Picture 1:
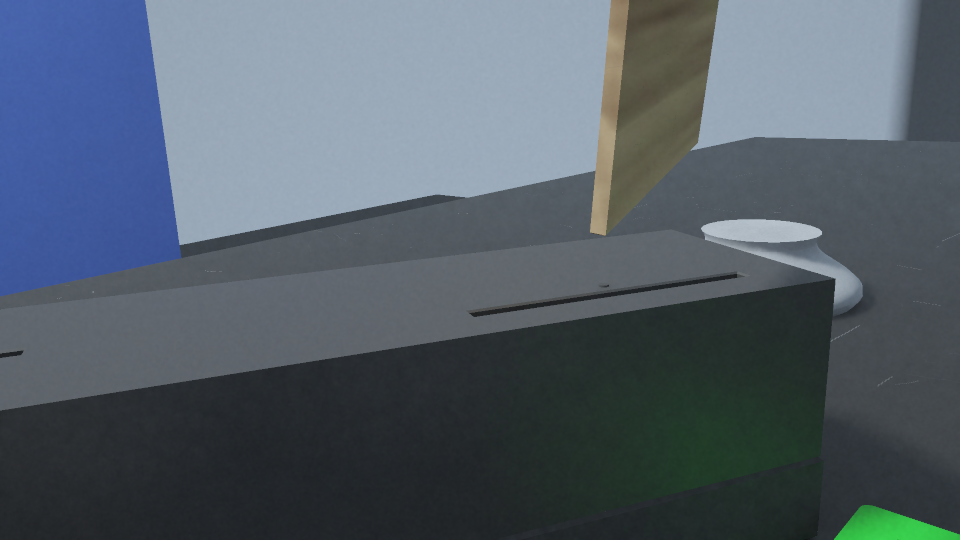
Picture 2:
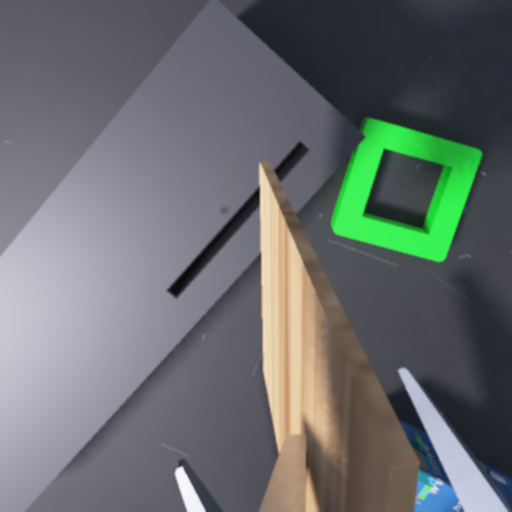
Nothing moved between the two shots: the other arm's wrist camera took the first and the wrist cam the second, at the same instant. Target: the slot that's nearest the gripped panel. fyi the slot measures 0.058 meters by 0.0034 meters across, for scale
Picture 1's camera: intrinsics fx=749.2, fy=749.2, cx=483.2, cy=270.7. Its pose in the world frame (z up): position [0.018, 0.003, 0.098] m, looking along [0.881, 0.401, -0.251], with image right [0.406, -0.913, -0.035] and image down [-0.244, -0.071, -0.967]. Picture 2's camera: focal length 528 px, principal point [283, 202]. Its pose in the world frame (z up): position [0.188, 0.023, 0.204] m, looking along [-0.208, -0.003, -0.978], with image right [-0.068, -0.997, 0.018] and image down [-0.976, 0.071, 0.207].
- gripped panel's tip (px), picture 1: [653, 180]
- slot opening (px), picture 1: [616, 292]
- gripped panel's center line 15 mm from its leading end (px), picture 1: [664, 90]
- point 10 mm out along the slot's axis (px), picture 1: [616, 240]
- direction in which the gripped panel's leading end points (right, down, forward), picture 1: [-0.02, 0.91, 0.42]
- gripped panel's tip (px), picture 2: [266, 273]
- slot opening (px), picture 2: [236, 221]
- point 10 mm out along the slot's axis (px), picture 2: [234, 231]
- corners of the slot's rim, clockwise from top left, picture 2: [300, 141], [309, 149], [176, 297], [167, 290]
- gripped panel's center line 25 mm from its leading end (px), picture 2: [281, 329]
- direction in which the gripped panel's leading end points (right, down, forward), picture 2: [-0.15, -0.33, 0.93]
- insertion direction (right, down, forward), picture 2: [-0.02, -0.21, 0.98]
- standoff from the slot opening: 22.5 mm
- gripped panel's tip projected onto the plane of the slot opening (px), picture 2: [267, 247]
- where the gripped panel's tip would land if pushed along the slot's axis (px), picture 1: [650, 308]
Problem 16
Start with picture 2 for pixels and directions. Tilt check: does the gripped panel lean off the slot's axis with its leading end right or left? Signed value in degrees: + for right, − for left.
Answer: -9
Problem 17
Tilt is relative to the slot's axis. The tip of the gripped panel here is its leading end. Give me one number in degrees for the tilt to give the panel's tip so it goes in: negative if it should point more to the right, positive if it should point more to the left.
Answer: -9°
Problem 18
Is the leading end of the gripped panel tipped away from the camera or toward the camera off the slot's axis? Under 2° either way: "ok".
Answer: toward
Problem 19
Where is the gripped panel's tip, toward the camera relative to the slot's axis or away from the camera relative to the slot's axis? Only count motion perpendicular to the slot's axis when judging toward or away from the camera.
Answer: away
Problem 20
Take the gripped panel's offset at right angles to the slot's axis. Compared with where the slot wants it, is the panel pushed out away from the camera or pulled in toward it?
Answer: Pushed out
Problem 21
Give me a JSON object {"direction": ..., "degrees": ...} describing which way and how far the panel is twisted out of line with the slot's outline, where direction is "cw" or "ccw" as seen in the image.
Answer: {"direction": "ccw", "degrees": 42}
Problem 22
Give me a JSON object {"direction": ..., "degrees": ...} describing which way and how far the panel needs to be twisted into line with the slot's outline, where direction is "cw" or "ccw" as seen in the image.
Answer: {"direction": "cw", "degrees": 42}
